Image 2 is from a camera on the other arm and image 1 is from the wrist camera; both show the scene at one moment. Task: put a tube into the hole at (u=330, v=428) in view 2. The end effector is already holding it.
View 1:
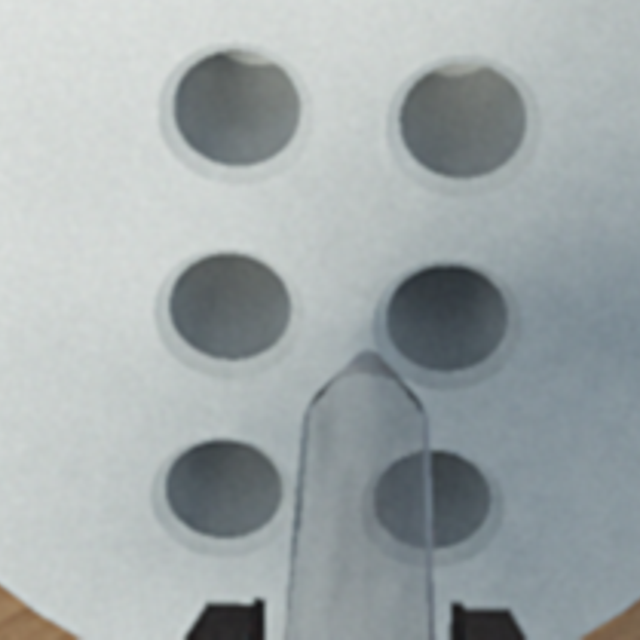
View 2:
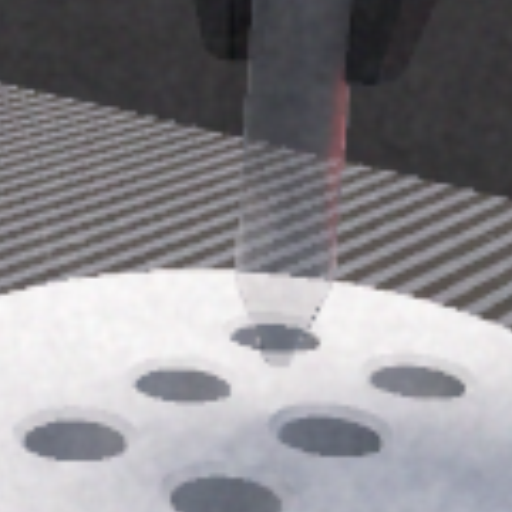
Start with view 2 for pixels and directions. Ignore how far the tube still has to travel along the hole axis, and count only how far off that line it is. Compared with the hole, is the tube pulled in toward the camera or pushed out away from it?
Pushed out

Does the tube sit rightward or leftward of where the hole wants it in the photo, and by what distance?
Leftward, 7.1 mm

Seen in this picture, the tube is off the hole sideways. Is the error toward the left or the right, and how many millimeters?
Toward the left, 7.1 mm
